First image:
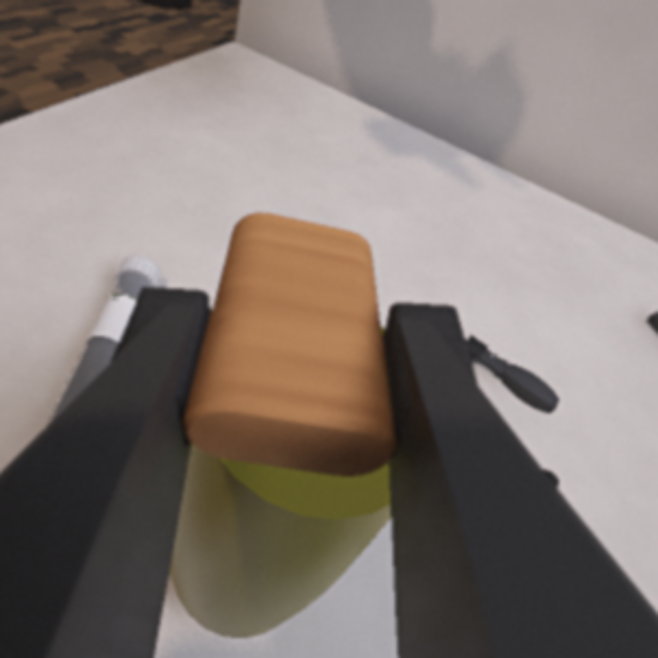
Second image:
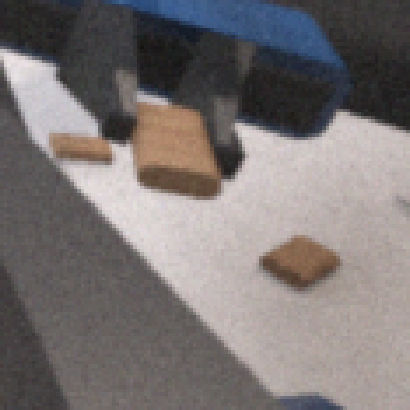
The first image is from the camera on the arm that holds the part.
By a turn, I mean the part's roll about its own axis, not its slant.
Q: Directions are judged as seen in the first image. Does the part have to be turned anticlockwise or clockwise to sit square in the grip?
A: anticlockwise
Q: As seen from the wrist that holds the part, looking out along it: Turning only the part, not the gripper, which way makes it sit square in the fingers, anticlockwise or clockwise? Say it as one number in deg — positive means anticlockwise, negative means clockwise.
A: 11
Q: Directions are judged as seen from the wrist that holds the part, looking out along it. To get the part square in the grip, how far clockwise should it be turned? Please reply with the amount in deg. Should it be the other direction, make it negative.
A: -11
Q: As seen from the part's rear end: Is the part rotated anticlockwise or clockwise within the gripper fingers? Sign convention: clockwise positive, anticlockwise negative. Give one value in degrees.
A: 11
